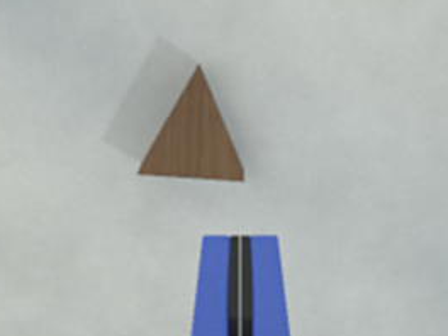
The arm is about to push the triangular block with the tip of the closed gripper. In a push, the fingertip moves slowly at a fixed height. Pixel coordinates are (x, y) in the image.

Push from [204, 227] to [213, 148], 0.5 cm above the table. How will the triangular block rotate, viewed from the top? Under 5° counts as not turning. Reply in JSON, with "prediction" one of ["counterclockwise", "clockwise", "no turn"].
{"prediction": "counterclockwise"}
